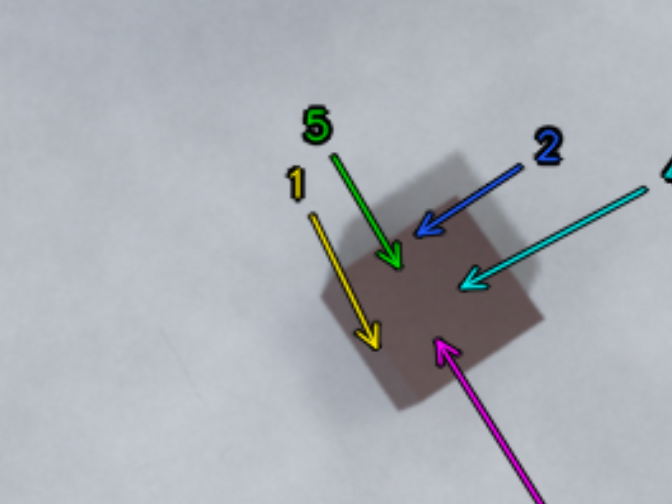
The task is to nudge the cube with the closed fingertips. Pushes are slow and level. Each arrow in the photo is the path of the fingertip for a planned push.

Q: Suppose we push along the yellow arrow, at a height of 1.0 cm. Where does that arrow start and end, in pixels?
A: From (312, 216) to (375, 346)

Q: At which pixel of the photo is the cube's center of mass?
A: (426, 307)

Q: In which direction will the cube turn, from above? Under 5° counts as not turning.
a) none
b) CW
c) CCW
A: c
